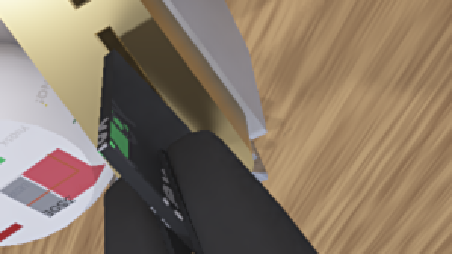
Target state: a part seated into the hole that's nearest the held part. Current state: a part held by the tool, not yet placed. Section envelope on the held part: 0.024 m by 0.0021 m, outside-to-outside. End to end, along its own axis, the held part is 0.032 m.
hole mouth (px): (146, 91)
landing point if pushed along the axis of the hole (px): (162, 96)
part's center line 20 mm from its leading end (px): (168, 170)

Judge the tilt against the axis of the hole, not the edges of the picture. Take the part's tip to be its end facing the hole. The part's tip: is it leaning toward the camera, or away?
away

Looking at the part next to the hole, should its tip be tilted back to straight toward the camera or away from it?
Its tip should be tilted back toward the camera.

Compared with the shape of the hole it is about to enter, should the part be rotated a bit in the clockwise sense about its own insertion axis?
Yes
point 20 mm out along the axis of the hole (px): (141, 153)
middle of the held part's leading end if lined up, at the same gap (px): (145, 102)
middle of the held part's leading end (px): (161, 108)

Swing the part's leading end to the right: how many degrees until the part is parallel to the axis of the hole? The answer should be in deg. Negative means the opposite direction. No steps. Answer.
3
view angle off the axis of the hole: 25°
